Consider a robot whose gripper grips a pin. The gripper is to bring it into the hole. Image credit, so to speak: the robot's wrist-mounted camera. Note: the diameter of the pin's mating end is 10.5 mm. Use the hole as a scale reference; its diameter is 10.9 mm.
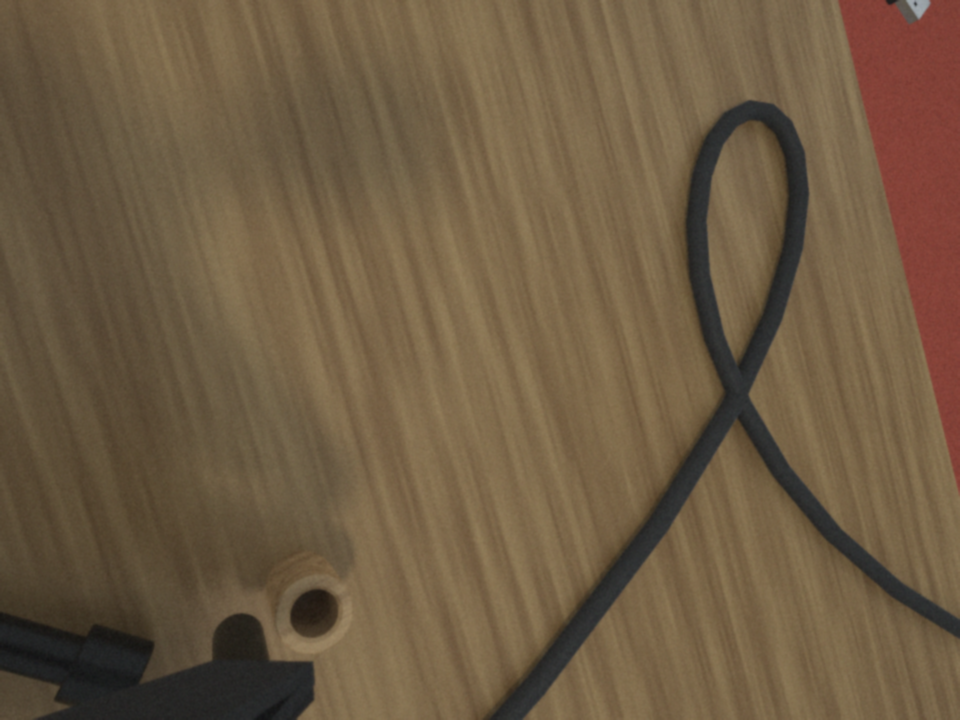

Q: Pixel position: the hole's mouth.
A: (315, 614)

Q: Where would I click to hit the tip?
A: (238, 638)

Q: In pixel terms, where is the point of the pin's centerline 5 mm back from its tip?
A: (239, 646)

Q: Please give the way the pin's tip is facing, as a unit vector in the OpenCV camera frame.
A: [-0.38, 0.06, 0.92]

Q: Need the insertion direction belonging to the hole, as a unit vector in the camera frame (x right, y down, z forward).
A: [-0.38, 0.06, 0.92]

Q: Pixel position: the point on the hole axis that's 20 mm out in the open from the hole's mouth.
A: (329, 644)

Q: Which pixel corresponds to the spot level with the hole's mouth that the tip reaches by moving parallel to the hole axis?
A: (238, 635)
